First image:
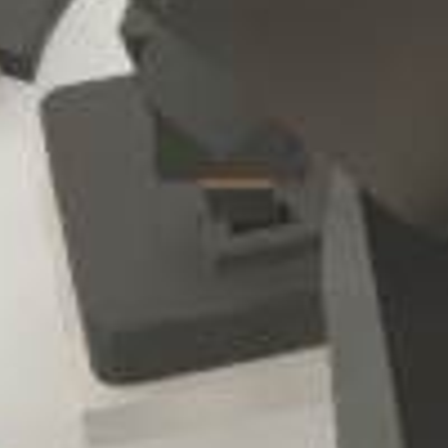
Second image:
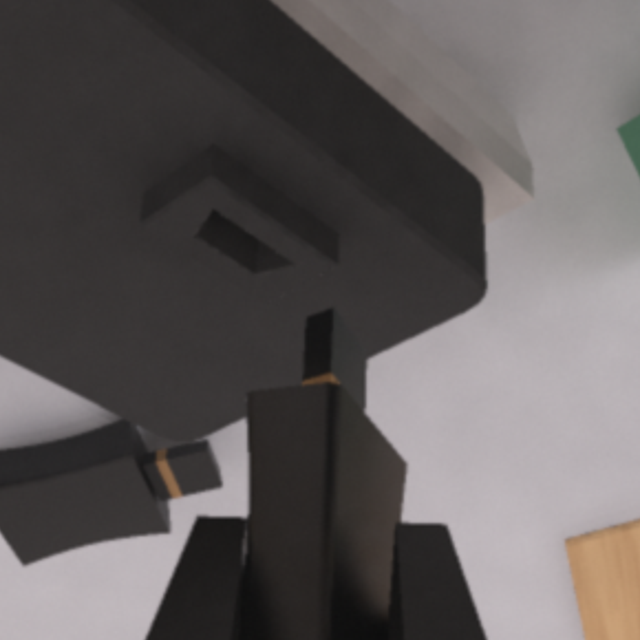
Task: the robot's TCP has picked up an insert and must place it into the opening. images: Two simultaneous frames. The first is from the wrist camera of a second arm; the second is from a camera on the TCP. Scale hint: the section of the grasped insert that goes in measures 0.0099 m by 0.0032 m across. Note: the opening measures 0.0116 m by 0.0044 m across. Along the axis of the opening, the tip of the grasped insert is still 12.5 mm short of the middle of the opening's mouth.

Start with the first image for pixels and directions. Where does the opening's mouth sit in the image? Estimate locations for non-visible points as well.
(262, 218)
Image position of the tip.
(246, 214)
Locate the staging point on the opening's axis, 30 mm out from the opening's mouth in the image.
(257, 71)
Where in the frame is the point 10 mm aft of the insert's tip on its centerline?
(235, 161)
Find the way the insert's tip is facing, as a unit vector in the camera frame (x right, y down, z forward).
[0.21, 0.78, 0.59]
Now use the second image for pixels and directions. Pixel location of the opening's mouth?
(240, 247)
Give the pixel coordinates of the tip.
(335, 331)
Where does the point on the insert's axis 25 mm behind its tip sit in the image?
(325, 585)
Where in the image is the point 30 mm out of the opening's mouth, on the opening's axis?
(219, 508)
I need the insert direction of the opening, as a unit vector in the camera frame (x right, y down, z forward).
[0.04, -0.88, 0.46]
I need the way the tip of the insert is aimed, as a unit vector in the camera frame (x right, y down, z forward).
[0.05, -0.94, 0.33]
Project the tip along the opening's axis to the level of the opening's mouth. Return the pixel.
(338, 228)
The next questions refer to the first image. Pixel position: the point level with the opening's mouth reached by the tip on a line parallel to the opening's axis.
(248, 271)
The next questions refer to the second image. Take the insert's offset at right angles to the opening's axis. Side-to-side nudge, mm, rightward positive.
-9.9 mm
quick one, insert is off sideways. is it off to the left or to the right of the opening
to the right
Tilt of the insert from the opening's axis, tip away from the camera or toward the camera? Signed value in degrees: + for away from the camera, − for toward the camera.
-8
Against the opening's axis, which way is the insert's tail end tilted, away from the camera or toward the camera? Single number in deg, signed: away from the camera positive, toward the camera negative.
+8
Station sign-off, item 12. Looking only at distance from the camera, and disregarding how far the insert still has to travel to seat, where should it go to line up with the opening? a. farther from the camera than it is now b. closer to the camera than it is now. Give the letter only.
a
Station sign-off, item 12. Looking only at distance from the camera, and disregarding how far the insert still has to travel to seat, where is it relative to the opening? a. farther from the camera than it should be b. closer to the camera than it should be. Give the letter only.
b
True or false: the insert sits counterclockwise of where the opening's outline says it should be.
False.
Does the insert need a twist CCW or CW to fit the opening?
It needs a 23° twist CCW.
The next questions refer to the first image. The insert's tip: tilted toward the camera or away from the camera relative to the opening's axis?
toward
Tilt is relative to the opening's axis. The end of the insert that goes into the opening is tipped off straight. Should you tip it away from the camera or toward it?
away
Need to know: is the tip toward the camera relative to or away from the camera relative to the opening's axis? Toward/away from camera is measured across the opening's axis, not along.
toward
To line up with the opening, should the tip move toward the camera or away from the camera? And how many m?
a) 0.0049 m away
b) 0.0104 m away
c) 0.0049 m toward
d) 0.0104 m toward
b
